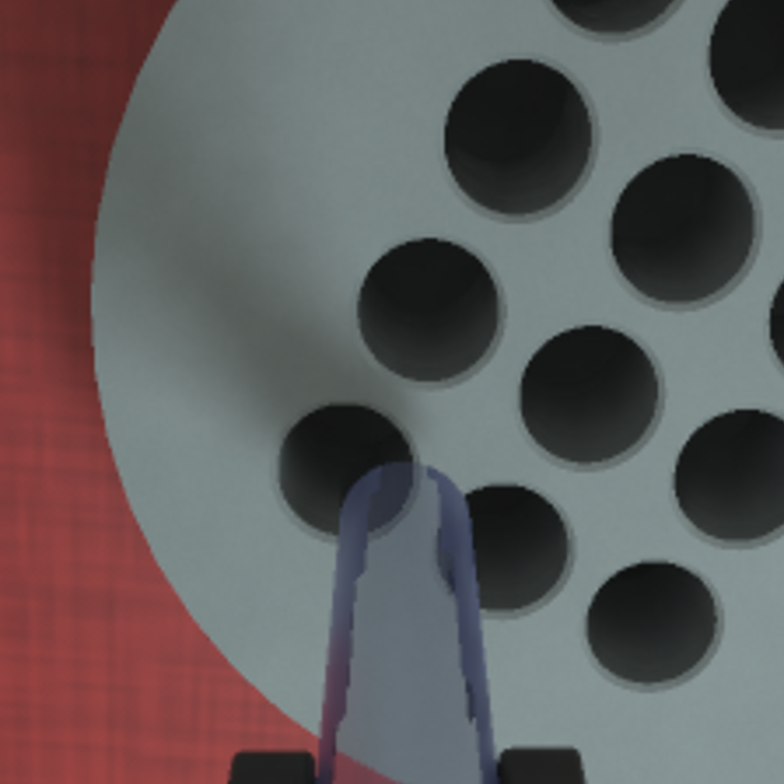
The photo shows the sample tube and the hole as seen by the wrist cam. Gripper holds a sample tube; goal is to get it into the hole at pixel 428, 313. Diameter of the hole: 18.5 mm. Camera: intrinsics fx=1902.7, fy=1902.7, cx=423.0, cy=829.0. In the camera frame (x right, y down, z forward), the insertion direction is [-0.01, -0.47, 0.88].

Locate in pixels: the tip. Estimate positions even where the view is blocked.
(405, 523)
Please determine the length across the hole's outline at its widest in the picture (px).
144 px
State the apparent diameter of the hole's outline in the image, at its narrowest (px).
141 px
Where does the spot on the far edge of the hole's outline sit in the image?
(430, 383)
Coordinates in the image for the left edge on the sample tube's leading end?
(346, 525)
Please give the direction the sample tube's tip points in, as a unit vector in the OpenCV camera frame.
[-0.01, -0.45, 0.89]
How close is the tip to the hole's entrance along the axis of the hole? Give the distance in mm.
Hard to tell when looking along the axis: probably 3 to 29 mm. A side view would help.
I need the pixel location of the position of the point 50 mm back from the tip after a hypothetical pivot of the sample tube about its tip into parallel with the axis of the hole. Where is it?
(407, 680)
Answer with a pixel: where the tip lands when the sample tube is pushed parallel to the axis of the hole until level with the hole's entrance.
(404, 480)
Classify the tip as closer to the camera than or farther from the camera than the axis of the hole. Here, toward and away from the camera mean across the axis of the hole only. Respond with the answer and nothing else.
Farther
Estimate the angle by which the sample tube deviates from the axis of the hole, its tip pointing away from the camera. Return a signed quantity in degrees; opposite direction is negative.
1
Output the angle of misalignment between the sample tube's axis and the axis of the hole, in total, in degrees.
1°
